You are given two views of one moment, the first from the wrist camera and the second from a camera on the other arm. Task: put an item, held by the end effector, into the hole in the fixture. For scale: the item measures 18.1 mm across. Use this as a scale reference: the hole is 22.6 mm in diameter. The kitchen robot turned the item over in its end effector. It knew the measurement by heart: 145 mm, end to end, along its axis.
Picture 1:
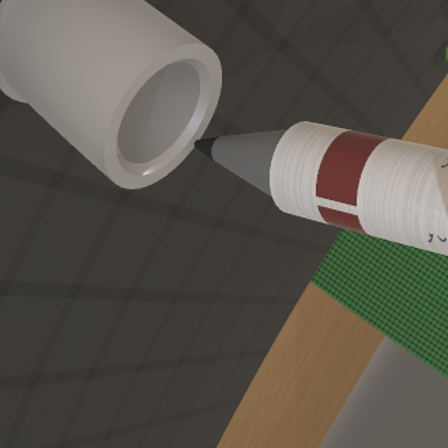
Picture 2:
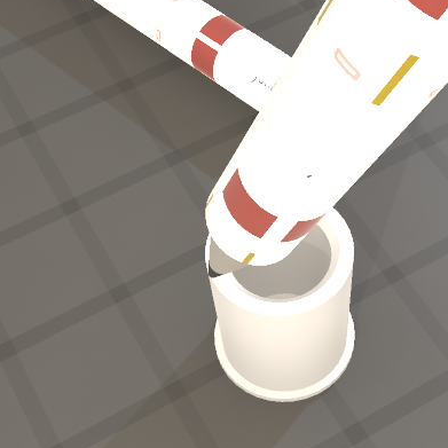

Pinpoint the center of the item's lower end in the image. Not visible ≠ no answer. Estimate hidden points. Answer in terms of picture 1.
(197, 143)

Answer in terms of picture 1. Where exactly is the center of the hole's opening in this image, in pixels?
(165, 117)

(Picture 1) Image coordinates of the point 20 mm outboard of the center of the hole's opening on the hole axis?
(233, 170)

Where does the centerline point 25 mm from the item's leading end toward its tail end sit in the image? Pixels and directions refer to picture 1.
(282, 163)

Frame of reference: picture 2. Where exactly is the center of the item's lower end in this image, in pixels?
(212, 274)

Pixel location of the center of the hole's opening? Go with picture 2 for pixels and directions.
(279, 250)

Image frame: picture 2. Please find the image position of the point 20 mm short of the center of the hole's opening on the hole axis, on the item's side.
(276, 195)

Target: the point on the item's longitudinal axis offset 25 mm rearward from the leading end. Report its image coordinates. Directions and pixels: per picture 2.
(246, 228)

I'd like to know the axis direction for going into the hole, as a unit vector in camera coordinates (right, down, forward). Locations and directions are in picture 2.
[0.02, 0.46, 0.89]

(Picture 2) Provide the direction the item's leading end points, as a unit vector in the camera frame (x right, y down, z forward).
[-0.34, 0.30, 0.89]

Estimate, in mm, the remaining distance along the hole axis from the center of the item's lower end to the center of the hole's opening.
0.5 mm

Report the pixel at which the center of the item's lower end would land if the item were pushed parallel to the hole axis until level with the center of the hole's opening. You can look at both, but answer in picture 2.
(212, 275)

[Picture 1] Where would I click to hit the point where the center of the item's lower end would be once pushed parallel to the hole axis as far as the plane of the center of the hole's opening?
(195, 142)

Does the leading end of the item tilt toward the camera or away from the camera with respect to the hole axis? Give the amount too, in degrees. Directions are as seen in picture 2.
Away, 12°

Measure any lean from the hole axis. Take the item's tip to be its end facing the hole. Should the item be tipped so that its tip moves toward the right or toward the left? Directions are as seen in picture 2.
Its tip should move toward the right.

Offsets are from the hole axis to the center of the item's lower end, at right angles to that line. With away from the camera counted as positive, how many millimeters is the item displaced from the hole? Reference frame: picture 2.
-4.2 mm

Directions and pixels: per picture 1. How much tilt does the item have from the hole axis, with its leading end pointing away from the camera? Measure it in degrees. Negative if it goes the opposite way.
16

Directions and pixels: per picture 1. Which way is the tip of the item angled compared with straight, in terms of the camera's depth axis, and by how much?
Away from the camera, 16°
